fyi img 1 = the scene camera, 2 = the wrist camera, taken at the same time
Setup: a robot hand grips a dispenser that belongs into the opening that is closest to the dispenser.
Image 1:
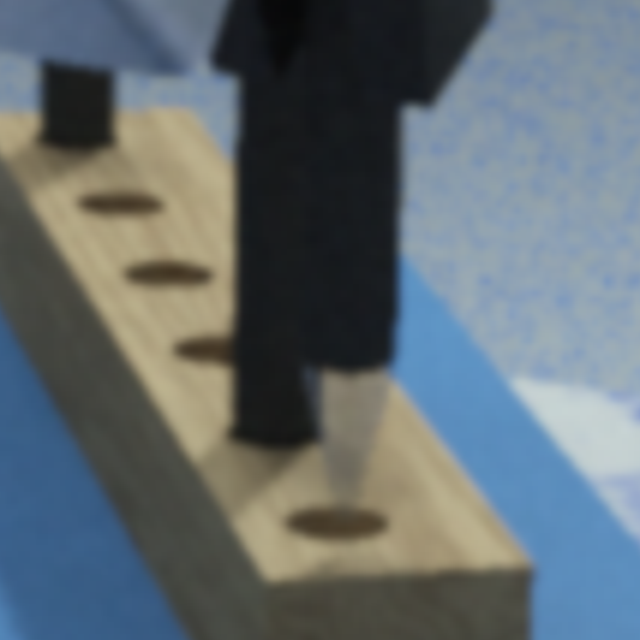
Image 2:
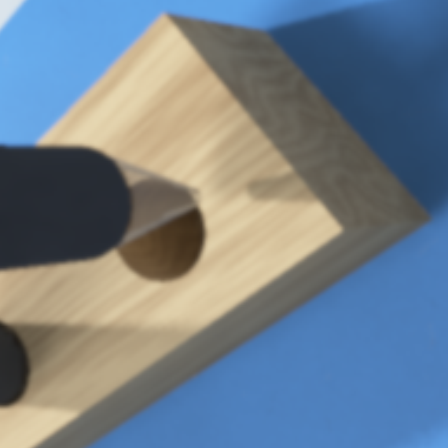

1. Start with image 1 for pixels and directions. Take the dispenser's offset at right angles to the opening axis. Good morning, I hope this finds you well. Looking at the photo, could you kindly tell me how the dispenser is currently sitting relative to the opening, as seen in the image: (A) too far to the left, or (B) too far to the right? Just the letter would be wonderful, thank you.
B

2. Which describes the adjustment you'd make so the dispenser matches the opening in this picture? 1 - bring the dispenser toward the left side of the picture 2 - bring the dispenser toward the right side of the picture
1

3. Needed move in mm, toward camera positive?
-8 mm

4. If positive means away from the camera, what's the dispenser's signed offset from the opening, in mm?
-8 mm

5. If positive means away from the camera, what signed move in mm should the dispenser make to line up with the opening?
+8 mm
